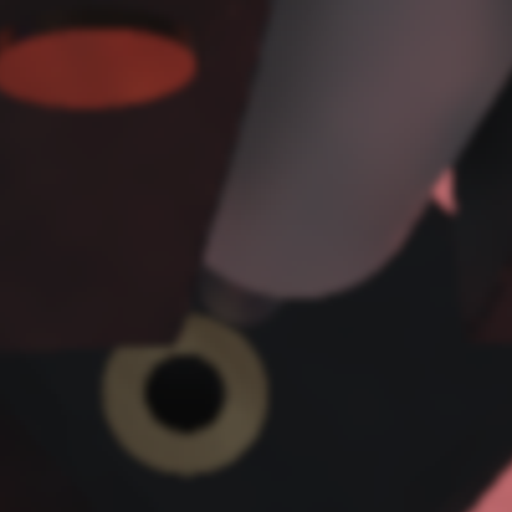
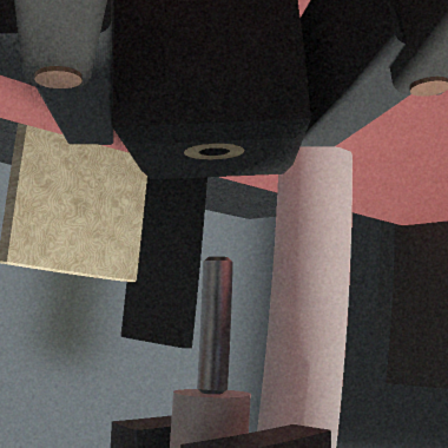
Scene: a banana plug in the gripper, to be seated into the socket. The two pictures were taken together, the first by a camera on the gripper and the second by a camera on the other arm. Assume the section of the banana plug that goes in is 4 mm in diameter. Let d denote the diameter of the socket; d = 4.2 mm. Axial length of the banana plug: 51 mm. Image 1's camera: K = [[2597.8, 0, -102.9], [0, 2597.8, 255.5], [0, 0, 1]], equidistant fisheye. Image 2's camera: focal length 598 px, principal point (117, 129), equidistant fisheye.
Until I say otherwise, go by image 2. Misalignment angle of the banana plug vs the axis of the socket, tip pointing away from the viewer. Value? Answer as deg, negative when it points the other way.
2

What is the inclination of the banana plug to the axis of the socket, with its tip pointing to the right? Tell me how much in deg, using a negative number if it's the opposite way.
3

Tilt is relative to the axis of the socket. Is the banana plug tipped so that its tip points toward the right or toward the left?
Its tip points toward the right.

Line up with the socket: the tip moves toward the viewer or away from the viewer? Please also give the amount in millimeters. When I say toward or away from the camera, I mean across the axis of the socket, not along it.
Toward, 1.8 mm

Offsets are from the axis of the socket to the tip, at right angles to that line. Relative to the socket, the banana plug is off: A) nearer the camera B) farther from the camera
B

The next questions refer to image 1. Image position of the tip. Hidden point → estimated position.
(240, 284)

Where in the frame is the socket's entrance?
(185, 393)

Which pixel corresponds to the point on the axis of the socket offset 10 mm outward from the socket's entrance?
(203, 337)

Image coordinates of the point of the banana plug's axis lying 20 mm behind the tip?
(298, 153)

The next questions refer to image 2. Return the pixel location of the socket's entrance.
(214, 151)

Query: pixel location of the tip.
(218, 257)

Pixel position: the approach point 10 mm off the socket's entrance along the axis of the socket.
(216, 225)

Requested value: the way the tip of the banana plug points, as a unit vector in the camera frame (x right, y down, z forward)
[0.06, -0.95, 0.32]

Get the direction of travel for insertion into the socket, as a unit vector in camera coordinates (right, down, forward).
[0.01, -0.96, 0.29]

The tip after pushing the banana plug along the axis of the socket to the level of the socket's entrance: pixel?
(215, 155)

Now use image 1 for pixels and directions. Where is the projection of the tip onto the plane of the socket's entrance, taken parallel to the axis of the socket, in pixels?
(210, 368)
